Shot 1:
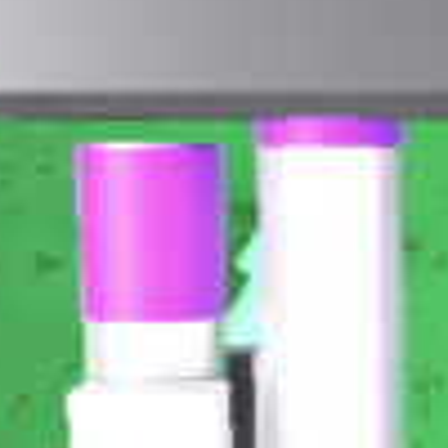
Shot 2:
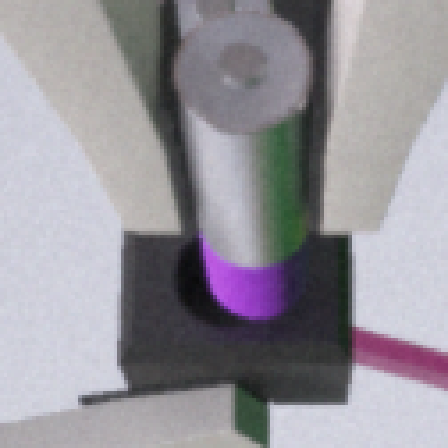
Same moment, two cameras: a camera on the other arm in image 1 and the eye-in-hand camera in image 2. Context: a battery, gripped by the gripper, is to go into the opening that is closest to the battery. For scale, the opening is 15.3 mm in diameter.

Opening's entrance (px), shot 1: (142,120)
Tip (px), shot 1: (149,142)
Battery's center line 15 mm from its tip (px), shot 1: (153,289)
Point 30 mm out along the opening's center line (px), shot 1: (152,420)
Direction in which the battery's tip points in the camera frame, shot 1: [0.00, -0.99, -0.15]
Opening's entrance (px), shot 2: (228,275)
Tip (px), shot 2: (258,272)
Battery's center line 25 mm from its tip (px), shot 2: (252,188)
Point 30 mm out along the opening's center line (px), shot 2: (214,174)
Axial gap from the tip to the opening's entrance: 2.2 mm
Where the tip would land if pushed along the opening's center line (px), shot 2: (259,278)
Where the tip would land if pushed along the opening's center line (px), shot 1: (148,120)

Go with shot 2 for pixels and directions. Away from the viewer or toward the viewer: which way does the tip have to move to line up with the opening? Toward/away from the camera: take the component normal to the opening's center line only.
Away

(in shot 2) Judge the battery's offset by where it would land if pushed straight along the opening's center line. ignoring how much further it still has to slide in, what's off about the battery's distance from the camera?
it's too close
